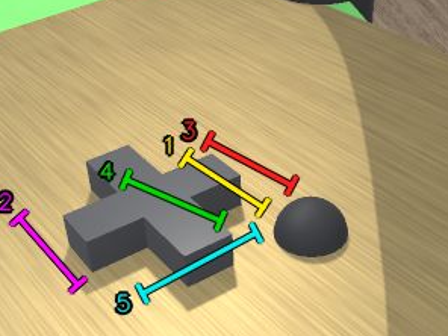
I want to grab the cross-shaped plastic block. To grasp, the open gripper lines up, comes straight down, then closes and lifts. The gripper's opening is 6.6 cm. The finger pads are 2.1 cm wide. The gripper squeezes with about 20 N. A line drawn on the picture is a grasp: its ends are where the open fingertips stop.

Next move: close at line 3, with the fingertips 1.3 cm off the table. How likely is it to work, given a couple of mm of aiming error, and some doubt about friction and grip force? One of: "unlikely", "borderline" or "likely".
unlikely
